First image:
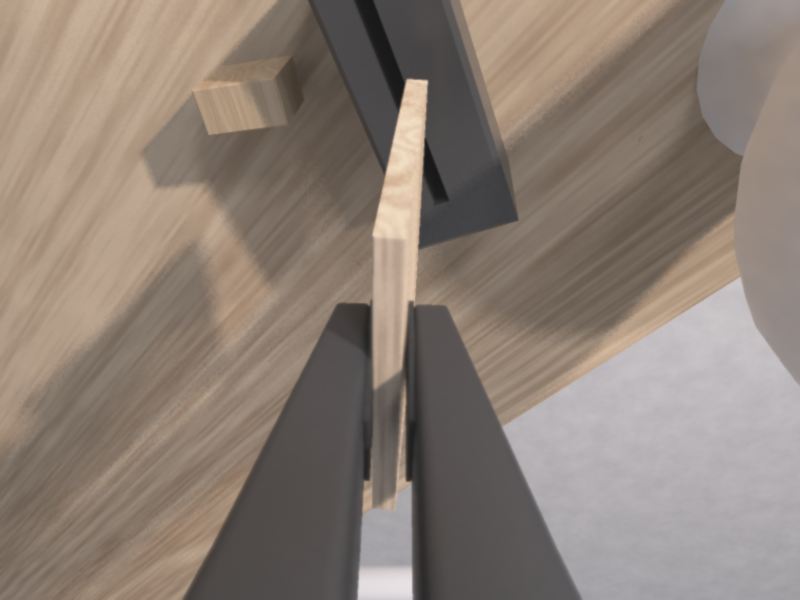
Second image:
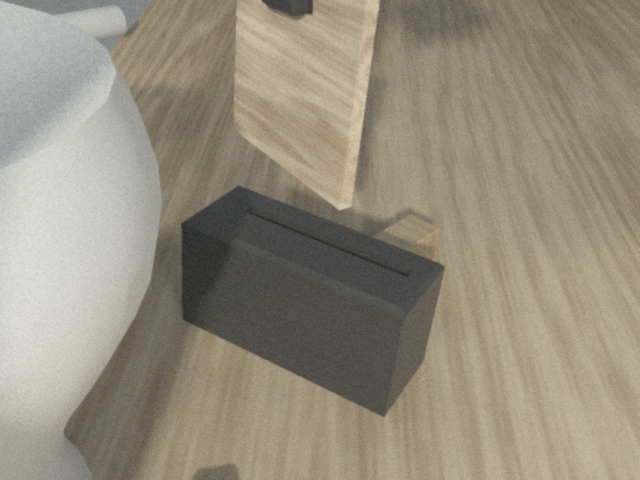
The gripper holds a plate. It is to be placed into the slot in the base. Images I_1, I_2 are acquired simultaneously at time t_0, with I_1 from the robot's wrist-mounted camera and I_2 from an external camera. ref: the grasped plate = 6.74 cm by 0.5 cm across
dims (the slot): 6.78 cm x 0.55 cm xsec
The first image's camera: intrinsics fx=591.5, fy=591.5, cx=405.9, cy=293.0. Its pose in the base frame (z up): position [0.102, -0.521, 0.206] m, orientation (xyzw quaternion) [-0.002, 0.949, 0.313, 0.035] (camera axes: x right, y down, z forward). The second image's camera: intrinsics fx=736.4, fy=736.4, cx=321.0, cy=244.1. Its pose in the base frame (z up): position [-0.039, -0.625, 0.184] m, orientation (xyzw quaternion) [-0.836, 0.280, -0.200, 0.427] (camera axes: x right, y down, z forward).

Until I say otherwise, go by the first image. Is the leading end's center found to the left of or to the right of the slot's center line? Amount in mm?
Right, 7 mm
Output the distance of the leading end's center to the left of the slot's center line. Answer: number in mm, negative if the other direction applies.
-7
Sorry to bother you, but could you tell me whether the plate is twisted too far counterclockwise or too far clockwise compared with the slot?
Clockwise
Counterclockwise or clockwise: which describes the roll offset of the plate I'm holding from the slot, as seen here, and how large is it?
Clockwise, 23°.
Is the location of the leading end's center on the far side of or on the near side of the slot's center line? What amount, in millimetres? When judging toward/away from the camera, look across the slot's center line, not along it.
Far side, 19 mm
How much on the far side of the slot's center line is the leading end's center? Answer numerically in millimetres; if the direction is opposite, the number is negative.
19
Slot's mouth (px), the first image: (402,103)
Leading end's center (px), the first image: (411,203)
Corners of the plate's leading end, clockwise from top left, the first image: (407,79), (427,80), (415,300), (399,299)
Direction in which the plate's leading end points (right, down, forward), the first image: [0.07, -0.59, 0.80]
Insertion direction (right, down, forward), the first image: [0.07, -0.59, 0.80]
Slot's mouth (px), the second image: (325,239)
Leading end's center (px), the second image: (287,165)
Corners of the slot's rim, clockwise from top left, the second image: (244,211), (252,205), (413,269), (407,277)
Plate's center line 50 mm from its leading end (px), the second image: (298,27)
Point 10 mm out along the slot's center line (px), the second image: (328,215)
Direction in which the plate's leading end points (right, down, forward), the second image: [-0.10, 0.83, 0.56]
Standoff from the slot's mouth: 22 mm
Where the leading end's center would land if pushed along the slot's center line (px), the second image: (283,216)
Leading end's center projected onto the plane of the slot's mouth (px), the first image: (415,169)
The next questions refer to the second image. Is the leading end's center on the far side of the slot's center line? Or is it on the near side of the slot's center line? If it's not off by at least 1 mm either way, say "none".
Far side
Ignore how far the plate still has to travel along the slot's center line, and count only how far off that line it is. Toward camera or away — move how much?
13 mm toward the camera.
